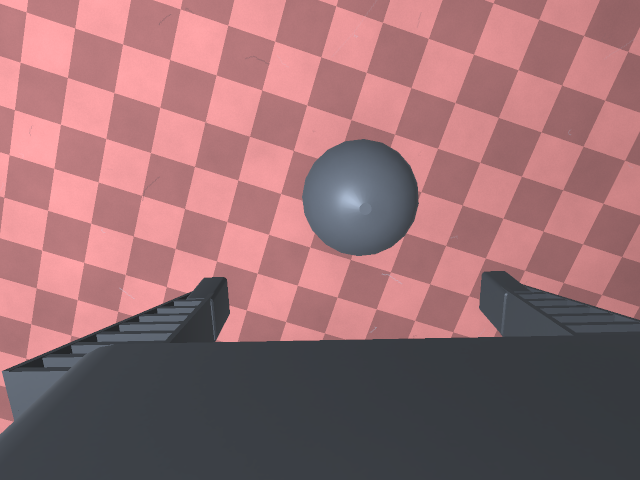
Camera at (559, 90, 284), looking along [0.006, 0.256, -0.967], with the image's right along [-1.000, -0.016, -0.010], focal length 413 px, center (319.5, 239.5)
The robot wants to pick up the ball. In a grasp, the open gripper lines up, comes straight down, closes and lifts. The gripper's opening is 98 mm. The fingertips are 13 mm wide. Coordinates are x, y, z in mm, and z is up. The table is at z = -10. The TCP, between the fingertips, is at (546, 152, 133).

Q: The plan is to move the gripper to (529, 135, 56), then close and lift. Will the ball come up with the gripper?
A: No.

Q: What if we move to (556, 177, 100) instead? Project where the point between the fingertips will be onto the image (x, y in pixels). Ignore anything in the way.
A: (326, 316)

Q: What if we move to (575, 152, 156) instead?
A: (272, 317)
